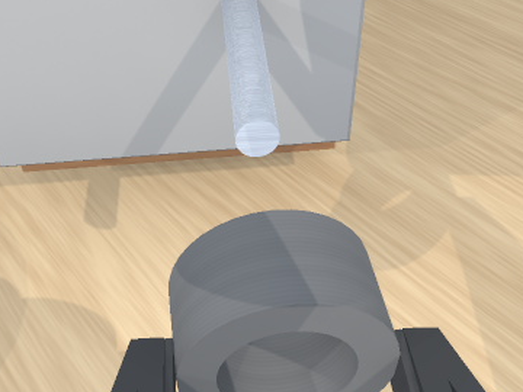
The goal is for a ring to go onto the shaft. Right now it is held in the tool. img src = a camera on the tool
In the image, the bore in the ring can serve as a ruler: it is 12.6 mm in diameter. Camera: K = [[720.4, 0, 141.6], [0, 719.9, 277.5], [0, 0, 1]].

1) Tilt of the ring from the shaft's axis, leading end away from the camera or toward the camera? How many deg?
toward, 3 degrees
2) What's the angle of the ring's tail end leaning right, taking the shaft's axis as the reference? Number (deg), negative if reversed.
4
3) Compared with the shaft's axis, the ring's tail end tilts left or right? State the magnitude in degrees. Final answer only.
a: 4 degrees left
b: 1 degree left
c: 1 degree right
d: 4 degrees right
d
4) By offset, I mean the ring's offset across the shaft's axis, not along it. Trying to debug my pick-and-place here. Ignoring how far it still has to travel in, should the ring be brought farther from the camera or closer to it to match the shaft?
Farther
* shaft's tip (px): (257, 139)
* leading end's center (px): (267, 280)
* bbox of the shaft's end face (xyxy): [235, 120, 279, 156]
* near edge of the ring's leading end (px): (257, 209)
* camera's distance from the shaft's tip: 10.3 cm
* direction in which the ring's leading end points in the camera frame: [-0.04, -0.75, 0.66]
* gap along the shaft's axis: 33.6 mm
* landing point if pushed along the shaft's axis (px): (244, 95)
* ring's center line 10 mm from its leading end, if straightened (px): (277, 360)
